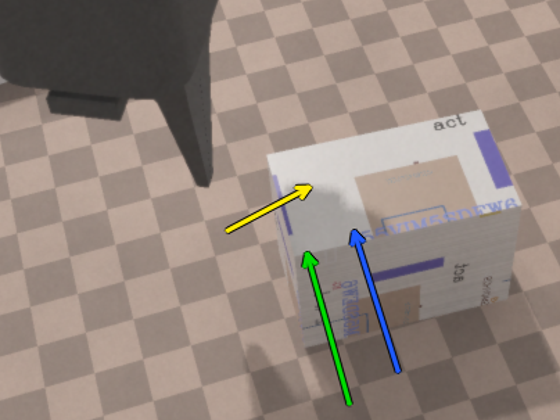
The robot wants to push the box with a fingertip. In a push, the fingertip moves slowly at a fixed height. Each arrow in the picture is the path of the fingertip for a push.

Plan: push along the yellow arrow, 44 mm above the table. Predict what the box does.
It slides, and turns clockwise by about 15° (seen from above).
